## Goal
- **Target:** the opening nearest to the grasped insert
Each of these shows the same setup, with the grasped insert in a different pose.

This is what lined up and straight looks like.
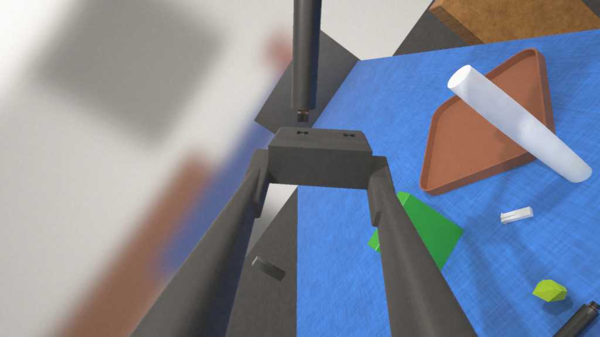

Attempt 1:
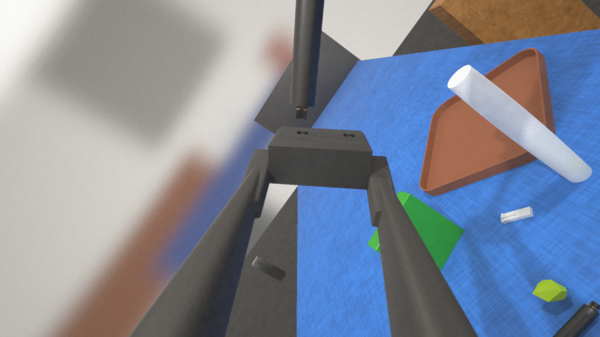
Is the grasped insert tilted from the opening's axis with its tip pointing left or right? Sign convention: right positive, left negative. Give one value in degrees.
-2

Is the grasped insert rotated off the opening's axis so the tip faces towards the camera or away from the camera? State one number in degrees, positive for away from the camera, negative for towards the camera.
0
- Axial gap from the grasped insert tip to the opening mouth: 6 mm

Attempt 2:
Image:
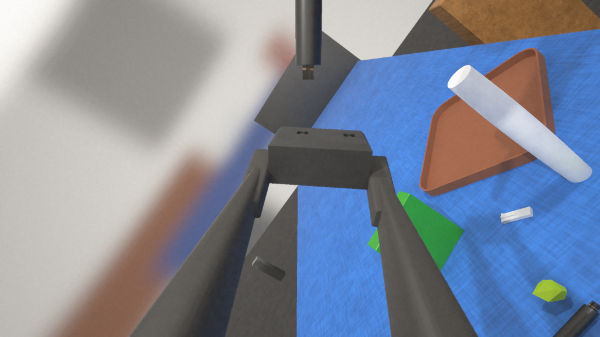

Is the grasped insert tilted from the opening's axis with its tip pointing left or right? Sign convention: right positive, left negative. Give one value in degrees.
2

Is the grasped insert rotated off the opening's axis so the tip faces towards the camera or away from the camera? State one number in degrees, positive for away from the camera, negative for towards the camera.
-4
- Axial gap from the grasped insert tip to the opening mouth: 19 mm

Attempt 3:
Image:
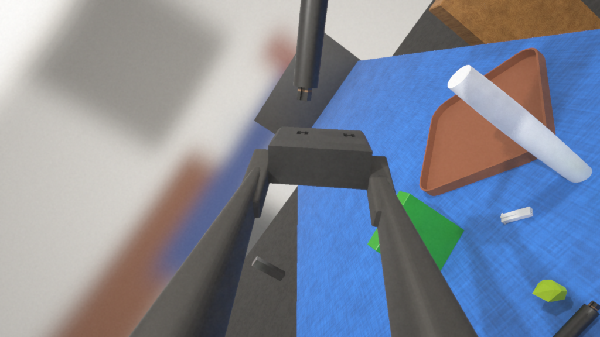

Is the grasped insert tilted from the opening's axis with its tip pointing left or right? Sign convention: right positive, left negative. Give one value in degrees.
-4

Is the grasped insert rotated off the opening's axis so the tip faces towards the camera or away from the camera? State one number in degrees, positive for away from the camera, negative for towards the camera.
-1
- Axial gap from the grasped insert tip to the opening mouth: 12 mm

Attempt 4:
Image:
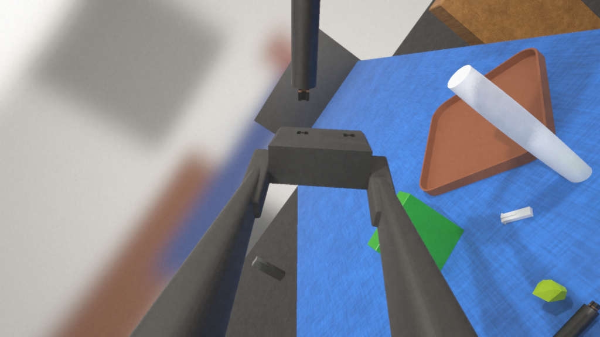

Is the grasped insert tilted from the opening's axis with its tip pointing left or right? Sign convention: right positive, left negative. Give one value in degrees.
1

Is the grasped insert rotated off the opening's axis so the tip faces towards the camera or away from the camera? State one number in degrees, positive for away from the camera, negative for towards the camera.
9
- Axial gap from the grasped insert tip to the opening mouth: 12 mm

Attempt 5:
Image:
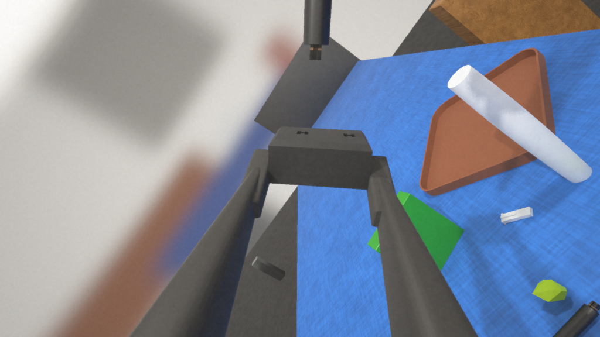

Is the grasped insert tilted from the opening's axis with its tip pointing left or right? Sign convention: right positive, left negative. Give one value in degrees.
0

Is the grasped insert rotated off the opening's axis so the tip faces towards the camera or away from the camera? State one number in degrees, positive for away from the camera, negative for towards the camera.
0
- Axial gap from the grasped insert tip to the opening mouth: 26 mm
